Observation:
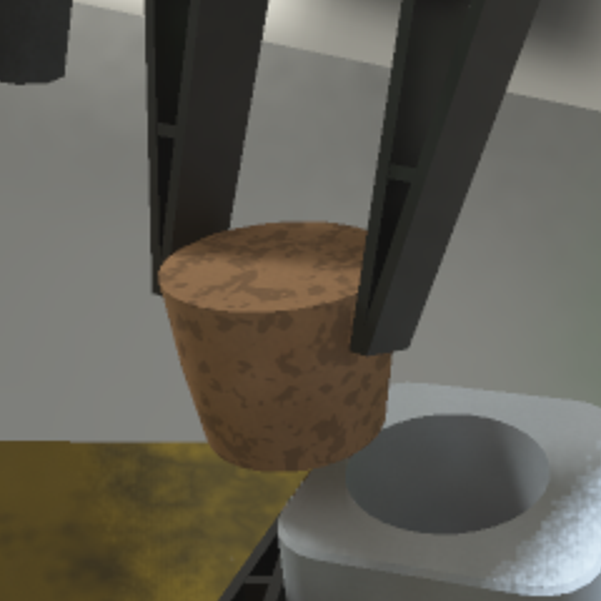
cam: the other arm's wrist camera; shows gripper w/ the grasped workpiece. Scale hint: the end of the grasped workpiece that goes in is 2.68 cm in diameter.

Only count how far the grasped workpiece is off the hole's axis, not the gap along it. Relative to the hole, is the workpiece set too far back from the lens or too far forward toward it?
Too far back from the lens, 4.9 mm.
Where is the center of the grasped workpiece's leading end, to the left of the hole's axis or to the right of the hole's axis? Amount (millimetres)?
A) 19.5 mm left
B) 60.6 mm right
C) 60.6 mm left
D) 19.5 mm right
A
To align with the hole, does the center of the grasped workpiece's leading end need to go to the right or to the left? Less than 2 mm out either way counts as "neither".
right
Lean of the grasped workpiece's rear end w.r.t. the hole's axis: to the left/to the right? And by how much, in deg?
0 degrees
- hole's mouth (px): (447, 467)
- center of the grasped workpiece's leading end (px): (297, 418)
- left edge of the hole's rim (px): (345, 477)
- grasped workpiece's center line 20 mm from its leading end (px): (282, 282)
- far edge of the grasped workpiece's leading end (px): (300, 374)
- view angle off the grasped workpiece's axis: 58 degrees
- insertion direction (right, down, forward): [0.01, 0.92, 0.40]
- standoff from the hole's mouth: 6.6 mm
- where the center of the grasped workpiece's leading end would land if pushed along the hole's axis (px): (301, 460)
